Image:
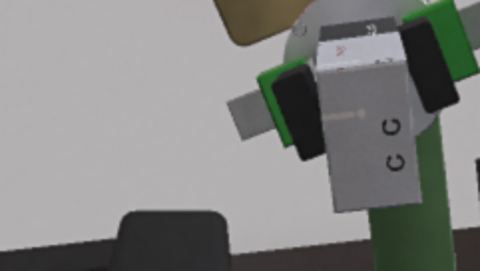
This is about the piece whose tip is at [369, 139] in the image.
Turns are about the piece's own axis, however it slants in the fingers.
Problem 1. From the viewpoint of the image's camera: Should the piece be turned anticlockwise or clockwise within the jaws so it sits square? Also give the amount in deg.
15° anticlockwise

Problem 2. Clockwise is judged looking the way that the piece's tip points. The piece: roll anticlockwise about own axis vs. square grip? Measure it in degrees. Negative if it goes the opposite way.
15

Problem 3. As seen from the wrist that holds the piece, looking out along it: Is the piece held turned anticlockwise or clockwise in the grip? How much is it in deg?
15° anticlockwise
